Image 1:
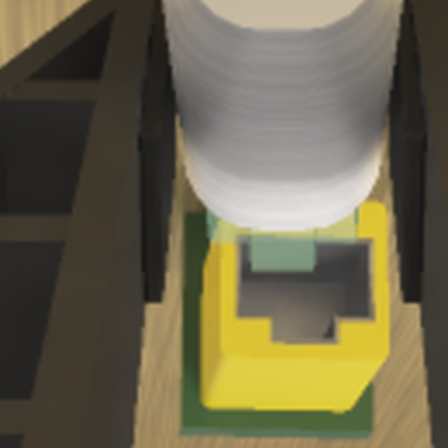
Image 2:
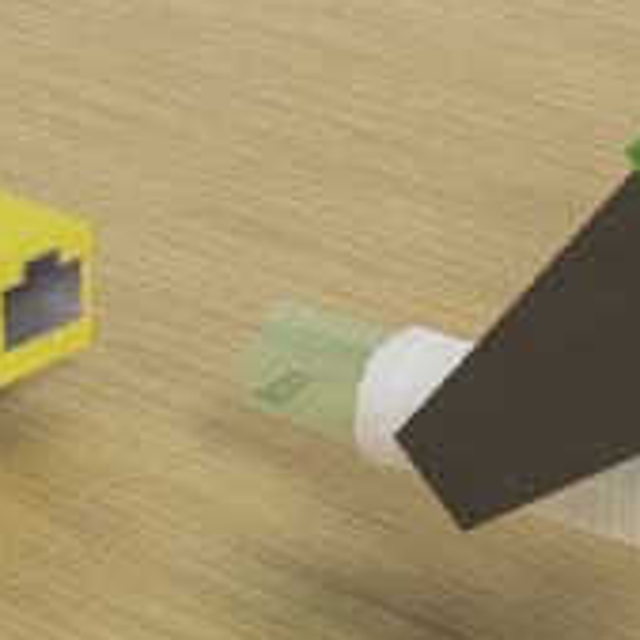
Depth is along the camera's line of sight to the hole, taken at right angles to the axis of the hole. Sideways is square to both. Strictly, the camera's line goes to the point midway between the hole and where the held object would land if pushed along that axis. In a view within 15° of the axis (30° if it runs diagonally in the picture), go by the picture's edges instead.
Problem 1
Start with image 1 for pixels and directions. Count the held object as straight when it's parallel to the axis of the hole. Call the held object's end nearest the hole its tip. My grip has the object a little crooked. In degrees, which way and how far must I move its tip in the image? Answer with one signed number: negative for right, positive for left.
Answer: 6°
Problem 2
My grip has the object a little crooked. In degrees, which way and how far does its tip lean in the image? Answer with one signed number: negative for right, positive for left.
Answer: -6°
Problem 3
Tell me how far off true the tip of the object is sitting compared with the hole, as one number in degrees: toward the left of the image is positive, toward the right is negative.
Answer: -6°
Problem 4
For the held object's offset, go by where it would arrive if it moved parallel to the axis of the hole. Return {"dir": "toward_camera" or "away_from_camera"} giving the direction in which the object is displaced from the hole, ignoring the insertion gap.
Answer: {"dir": "toward_camera"}
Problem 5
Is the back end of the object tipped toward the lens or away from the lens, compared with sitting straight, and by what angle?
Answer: Toward the lens, 2°
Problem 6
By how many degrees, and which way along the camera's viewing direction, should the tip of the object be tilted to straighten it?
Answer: 2° toward the camera
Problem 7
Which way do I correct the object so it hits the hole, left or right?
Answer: right
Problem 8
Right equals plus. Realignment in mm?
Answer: 4 mm
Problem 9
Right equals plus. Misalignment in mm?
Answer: -4 mm
